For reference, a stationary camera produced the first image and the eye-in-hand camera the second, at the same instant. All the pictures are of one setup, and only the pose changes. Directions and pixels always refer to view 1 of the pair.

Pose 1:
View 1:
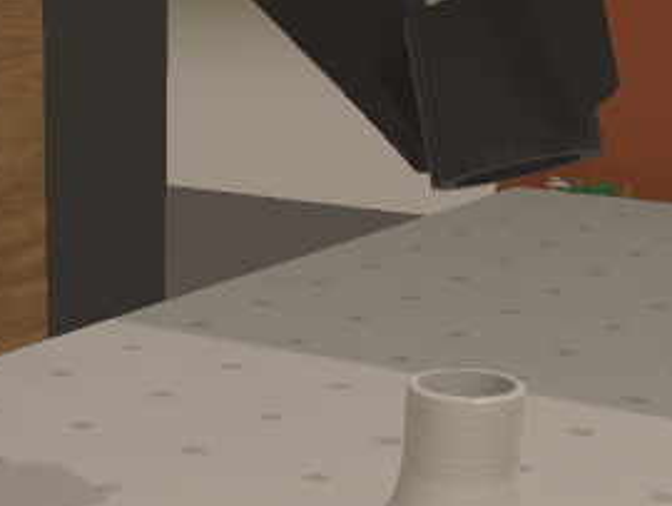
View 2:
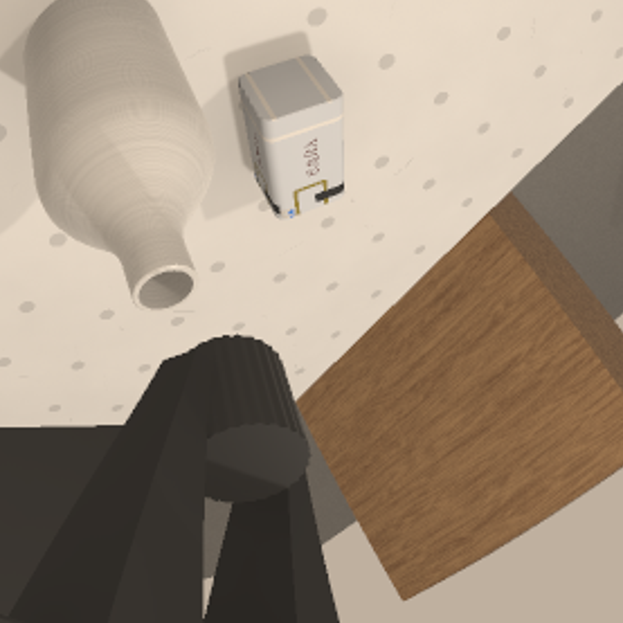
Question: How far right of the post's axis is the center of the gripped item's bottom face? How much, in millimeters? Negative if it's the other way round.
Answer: 4
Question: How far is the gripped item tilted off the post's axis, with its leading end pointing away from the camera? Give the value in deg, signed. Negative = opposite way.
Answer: -15
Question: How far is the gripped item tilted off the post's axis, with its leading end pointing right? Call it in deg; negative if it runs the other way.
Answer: 14
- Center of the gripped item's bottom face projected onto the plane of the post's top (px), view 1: (499, 375)

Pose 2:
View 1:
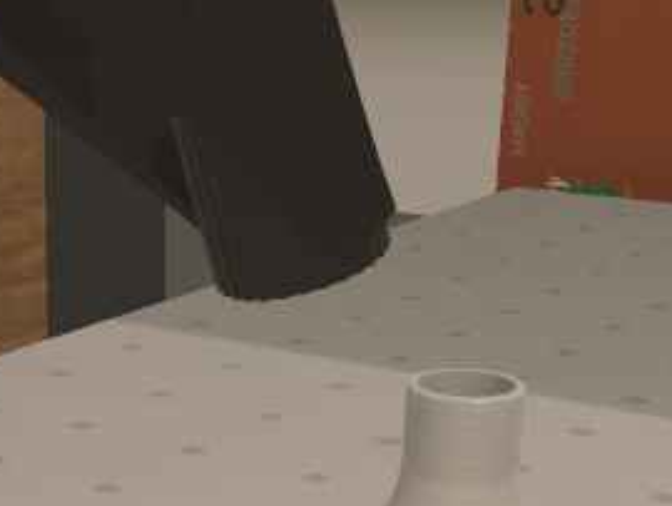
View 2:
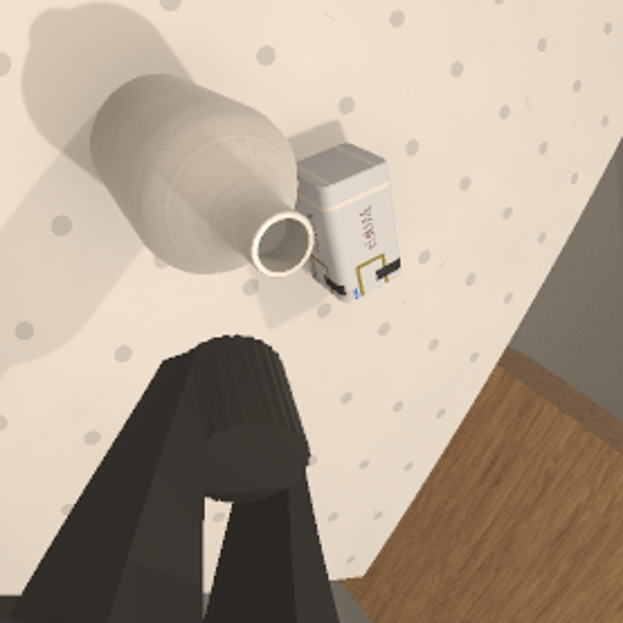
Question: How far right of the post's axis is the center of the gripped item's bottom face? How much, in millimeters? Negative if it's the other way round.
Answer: -22
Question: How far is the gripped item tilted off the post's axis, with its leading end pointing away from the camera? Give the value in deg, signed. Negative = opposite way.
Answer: 9
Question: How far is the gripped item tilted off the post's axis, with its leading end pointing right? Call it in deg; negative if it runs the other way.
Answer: 15
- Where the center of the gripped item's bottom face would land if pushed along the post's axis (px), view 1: (296, 411)

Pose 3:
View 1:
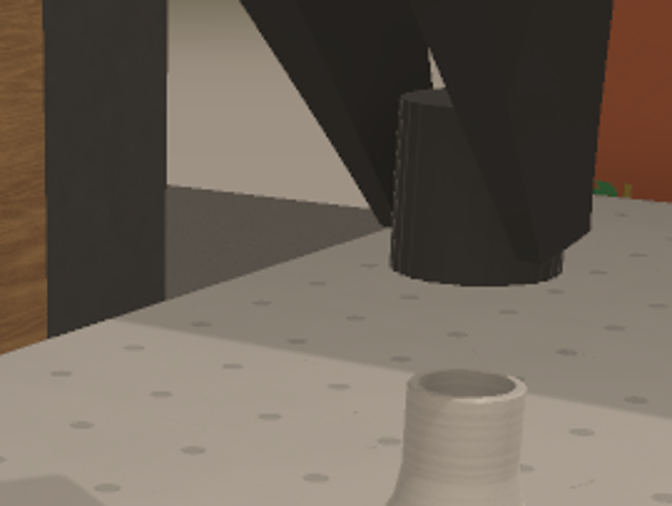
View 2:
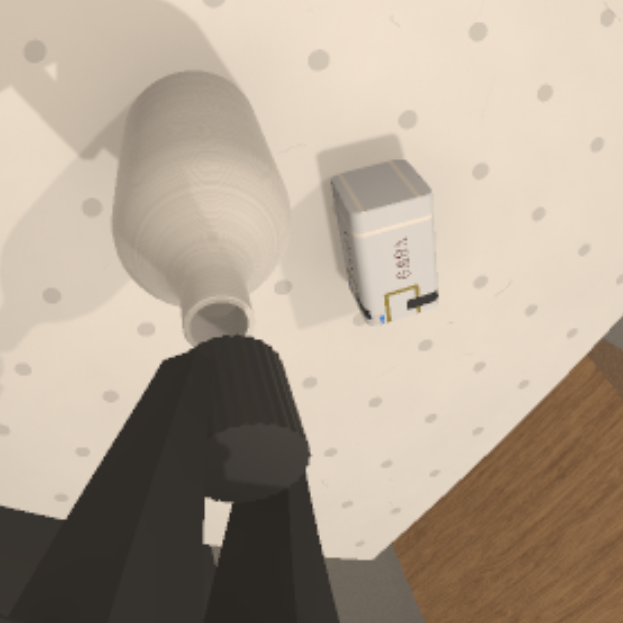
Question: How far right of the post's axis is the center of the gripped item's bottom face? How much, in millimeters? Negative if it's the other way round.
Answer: 0
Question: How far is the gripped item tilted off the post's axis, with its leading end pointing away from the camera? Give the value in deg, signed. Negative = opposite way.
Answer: 0
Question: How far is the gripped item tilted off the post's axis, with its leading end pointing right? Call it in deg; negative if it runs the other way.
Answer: 0
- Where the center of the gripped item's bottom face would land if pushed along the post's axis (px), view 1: (465, 383)

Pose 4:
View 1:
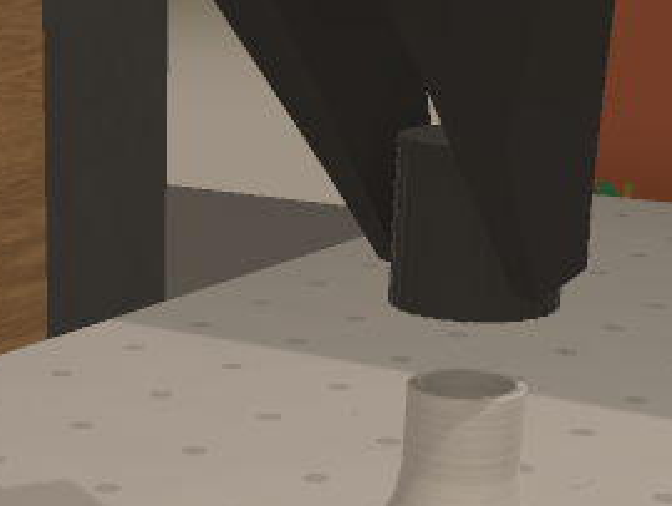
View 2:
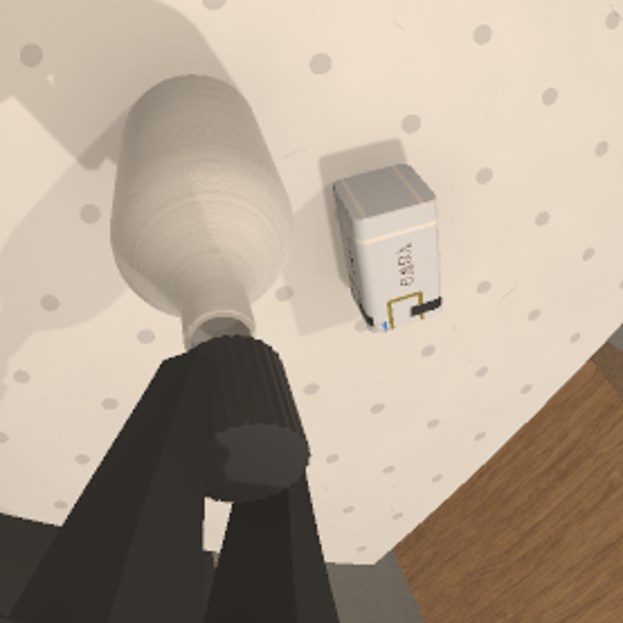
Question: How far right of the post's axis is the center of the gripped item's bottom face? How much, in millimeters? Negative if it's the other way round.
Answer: 0
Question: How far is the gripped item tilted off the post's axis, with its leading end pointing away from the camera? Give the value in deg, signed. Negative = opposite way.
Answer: 0
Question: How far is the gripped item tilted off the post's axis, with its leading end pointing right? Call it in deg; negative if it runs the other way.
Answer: 0
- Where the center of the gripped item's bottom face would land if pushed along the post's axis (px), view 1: (466, 383)
